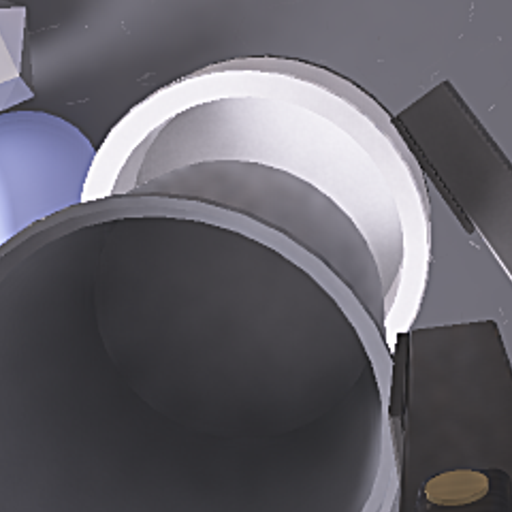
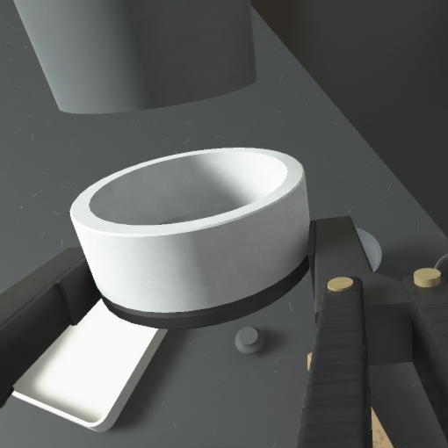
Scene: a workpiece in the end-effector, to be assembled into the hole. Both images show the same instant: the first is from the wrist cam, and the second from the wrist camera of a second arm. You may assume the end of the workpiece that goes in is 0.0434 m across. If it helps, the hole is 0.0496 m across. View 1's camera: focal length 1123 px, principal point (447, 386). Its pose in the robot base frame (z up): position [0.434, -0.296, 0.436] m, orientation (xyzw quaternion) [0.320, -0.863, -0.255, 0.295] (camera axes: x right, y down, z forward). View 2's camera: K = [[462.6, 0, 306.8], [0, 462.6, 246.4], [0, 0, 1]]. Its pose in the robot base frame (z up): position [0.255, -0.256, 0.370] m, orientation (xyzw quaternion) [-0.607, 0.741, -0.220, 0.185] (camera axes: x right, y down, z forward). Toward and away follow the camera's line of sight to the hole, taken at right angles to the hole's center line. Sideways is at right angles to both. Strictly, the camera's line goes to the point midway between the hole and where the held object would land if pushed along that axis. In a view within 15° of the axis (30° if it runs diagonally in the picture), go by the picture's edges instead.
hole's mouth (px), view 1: (254, 249)
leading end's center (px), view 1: (237, 307)
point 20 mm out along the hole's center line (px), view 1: (234, 282)
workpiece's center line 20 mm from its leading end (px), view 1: (212, 352)
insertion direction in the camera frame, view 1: [-0.01, -0.36, 0.93]
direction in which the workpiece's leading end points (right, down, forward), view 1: [-0.01, -0.36, 0.93]
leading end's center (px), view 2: (161, 90)
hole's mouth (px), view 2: (191, 182)
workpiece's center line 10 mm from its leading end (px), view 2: (150, 42)
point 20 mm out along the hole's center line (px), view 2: (172, 102)
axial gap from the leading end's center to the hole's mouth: 23.3 mm
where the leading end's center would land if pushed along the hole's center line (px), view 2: (184, 186)
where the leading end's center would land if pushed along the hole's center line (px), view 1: (260, 265)

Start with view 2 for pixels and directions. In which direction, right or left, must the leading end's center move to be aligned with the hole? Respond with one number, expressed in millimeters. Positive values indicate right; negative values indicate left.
+1.8

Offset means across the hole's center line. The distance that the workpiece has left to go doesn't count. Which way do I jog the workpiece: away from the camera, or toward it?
away

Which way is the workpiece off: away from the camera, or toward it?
toward

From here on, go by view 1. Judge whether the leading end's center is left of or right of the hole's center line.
right
